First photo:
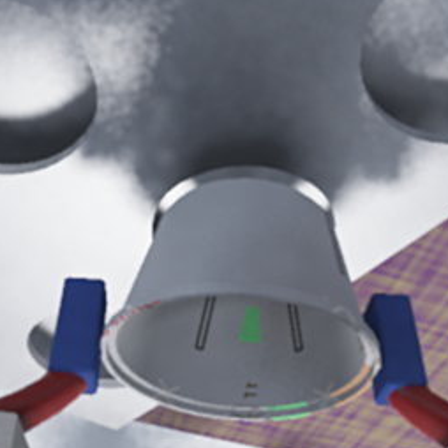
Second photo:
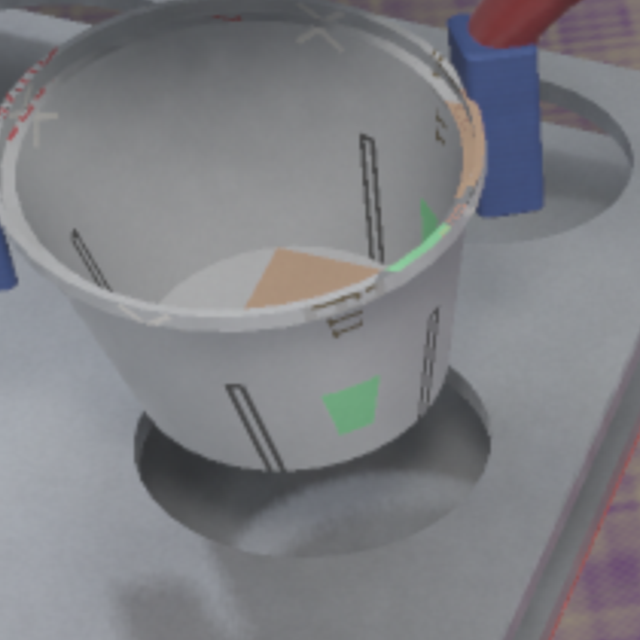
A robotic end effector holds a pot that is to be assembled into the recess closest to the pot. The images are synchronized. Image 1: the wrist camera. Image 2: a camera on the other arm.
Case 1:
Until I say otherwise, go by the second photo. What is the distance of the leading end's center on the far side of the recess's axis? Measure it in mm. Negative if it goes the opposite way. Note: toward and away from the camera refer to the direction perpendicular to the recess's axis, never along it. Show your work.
The second photo: leading end at x=292, y=354, recess at x=315, y=437
The first photo: leading end at x=247, y=238, recess at x=243, y=236
Let g be the gap along the axis, d the offset away from the second photo's camera, and s the offset to the right in the second photo
s ≈ -1.1 mm
In the second photo it looks 10.0 mm out along the axis: 0.77 g + 0.64 d = 10.0
In the first photo it looks 0.5 mm out along the axis: 0.73 g - 0.66 d + 0.18 s = 0.5
Solving: g = 7.2 mm, d = 6.9 mm
Answer: 6.9
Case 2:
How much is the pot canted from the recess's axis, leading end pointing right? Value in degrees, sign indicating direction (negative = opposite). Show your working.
Leading end at x=292, y=354
30 mm back along its center line: x=240, y=148
If it were straight, that would be at x=253, y=130
The difference has a component of 15.9 px left
At about 9.54 px/mm, that's 15.9 / 9.54 = 1.7 mm
Its rear end leans asin(1.7 / 30) = 3° that way, so its leading end points right
Answer: 3
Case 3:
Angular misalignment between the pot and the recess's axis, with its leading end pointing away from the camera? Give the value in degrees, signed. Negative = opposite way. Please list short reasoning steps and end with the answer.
If it were straight, the pot would be seen about 52° from end-on
It's seen about 47° from end-on
Its rear end leans 52 - 47 = 5° toward the camera, so its leading end points away from the camera
Answer: 5
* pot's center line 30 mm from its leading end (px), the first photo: x=239, y=366
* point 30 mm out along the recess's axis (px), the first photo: x=247, y=347
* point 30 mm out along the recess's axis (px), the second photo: x=279, y=224
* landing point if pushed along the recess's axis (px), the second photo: x=300, y=401
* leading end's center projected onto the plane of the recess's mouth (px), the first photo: x=246, y=214
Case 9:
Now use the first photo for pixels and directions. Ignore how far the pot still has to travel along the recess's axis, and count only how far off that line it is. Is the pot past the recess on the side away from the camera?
No
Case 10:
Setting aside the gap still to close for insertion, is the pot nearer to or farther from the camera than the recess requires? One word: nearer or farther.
nearer
